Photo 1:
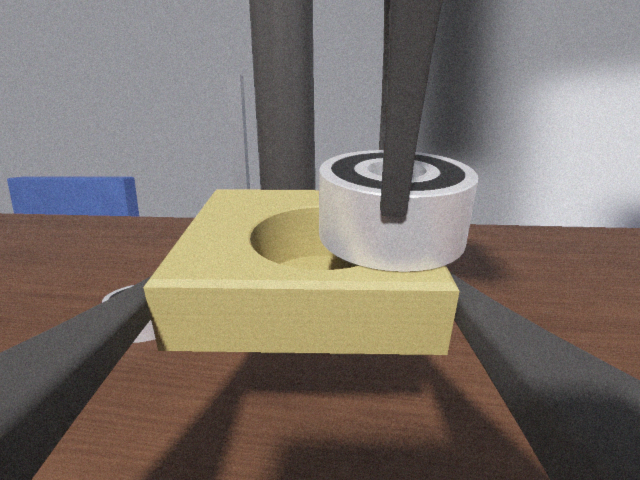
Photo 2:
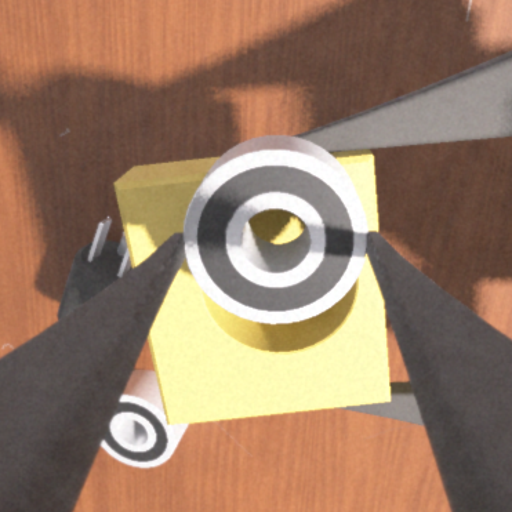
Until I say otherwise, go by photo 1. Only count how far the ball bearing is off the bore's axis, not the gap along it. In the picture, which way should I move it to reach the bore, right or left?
left
